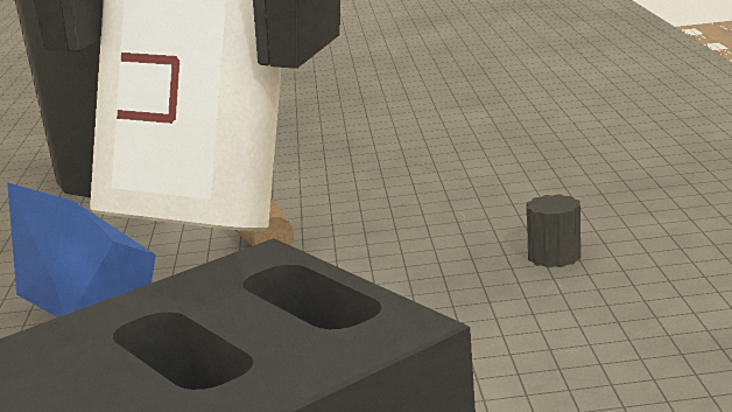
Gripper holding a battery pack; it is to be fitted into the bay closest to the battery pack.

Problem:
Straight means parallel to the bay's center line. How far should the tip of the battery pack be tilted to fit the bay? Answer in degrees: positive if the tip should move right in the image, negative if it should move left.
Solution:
+14°
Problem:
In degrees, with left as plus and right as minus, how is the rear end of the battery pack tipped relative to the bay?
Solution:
-14°
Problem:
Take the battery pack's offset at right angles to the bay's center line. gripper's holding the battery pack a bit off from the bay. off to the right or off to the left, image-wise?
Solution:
to the right
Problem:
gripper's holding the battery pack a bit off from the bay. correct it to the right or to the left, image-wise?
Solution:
to the left
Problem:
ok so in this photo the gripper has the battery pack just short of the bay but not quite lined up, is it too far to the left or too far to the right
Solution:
too far to the right
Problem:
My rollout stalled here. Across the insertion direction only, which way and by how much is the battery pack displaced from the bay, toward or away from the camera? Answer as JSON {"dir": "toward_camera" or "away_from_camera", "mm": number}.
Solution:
{"dir": "away_from_camera", "mm": 9}
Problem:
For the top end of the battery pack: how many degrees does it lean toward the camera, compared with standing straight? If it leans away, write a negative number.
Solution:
-16°
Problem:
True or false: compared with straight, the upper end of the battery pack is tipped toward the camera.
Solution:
False
